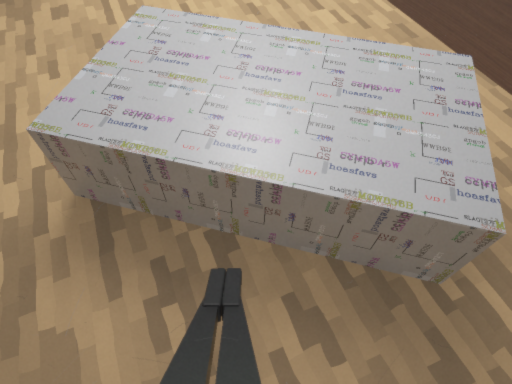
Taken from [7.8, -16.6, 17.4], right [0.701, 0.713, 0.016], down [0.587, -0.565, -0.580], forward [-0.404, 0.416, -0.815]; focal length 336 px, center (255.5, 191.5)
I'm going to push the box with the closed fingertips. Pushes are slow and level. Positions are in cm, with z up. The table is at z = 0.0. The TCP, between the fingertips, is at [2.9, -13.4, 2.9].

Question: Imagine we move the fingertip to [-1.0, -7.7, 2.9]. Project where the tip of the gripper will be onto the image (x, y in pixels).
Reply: [254, 160]

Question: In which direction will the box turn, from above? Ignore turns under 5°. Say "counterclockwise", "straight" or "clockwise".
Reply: straight
